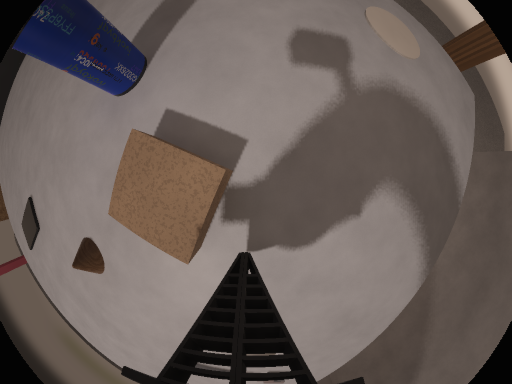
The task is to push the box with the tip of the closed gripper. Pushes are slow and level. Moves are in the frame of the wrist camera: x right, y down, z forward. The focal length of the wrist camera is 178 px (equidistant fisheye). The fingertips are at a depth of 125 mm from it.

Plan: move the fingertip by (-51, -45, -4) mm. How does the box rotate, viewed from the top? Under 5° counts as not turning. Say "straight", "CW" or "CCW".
straight

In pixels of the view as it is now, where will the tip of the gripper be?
(175, 199)

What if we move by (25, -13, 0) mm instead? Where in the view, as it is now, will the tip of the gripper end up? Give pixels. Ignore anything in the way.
(279, 243)
